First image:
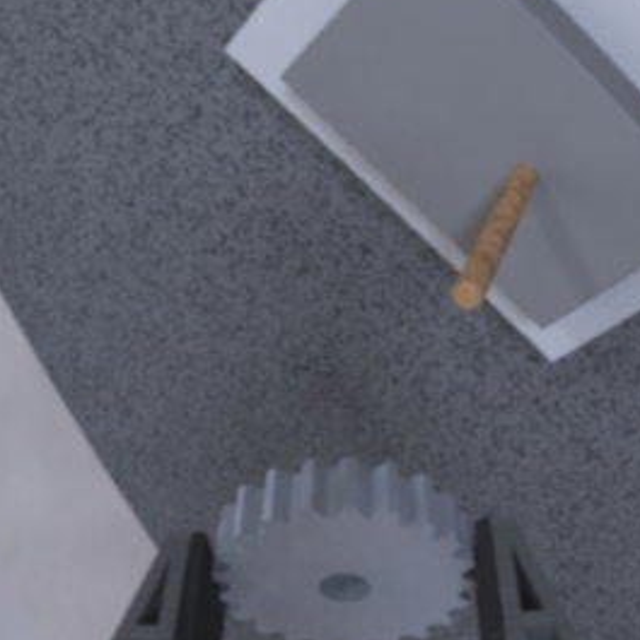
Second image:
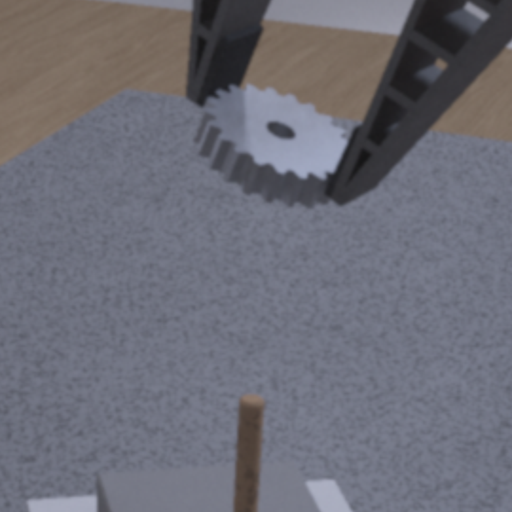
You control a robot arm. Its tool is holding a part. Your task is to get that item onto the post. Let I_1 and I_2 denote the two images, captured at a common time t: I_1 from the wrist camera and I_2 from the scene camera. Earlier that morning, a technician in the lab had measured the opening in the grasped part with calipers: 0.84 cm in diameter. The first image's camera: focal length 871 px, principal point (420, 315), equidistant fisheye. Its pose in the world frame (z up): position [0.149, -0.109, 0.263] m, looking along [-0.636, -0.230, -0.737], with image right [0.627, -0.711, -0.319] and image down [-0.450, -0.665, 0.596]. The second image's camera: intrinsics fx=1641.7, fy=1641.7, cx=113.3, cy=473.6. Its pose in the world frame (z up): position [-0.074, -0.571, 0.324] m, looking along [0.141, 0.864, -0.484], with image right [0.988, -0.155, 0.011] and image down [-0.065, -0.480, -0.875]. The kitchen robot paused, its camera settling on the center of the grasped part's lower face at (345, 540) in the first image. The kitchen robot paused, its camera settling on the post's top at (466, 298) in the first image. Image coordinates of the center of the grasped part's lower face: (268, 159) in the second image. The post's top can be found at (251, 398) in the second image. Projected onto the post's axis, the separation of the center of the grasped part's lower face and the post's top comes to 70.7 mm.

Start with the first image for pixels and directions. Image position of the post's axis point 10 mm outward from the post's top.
(452, 325)
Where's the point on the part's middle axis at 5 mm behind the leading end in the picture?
(345, 565)
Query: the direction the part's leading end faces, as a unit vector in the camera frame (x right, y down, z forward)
[-0.05, -0.63, 0.78]
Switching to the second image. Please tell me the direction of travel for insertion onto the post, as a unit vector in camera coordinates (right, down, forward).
[-0.01, 0.87, 0.48]
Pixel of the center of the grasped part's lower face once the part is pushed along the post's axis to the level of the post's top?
(254, 396)
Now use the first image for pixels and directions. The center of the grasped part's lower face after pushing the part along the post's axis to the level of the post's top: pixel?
(466, 294)
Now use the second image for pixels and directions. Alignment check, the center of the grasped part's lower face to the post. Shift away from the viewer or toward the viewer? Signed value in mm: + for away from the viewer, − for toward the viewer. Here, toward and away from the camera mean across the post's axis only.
-1
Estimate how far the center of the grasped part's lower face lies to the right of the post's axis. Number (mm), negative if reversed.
1
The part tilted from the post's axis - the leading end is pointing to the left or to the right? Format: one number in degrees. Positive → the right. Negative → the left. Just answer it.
-17.6
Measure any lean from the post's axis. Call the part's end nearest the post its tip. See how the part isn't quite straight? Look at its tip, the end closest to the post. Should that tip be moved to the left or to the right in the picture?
Right
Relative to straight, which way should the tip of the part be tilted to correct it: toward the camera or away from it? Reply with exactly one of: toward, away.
toward
